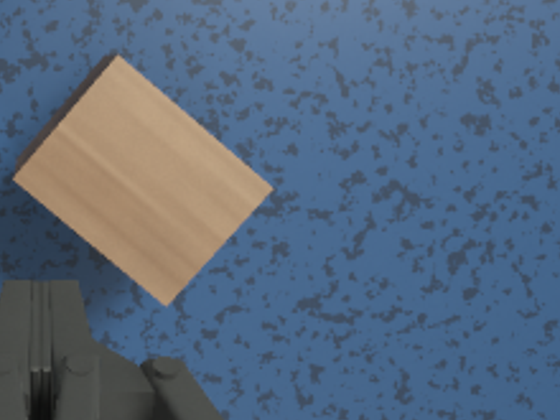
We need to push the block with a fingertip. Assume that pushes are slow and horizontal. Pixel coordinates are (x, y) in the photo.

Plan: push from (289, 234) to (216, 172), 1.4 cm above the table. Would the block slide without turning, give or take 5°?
No.
